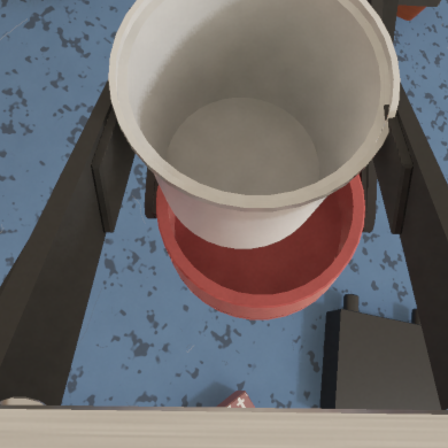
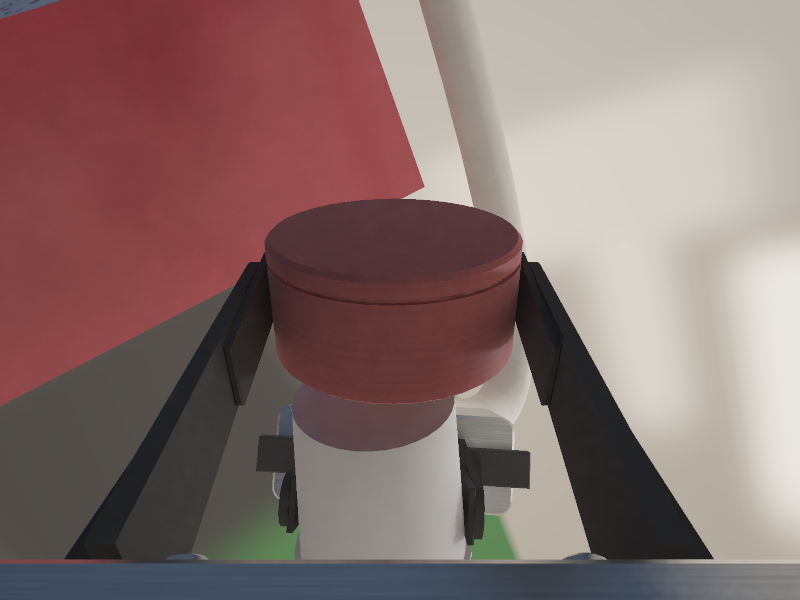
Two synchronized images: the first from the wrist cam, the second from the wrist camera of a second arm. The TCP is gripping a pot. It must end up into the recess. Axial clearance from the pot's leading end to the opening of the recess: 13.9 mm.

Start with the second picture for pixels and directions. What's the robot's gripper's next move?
Tilt the pot's rear end 2° left, pivoting on its leading end. Shift the pot 4.8 mm right. Then slide it straight in.
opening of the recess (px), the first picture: (260, 200)
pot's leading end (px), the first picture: (242, 168)
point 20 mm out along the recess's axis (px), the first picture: (263, 172)
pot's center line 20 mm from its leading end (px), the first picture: (246, 132)
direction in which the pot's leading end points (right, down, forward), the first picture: [-0.04, 0.40, 0.92]
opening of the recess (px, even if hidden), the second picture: (394, 336)
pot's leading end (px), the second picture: (373, 397)
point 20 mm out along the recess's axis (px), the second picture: (394, 411)
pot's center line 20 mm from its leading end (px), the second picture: (378, 466)
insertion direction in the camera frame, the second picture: [0.00, -0.91, -0.42]
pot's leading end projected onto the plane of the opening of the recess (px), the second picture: (372, 342)
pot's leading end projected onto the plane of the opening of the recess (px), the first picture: (241, 187)
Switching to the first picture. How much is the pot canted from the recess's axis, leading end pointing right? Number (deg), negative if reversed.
-2
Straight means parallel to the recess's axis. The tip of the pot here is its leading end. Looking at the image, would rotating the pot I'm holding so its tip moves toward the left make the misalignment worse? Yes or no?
Yes
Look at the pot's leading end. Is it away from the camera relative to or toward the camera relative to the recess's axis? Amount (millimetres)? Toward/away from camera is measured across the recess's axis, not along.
away, 2.7 mm
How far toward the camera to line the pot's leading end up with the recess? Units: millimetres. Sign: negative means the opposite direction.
+2.7
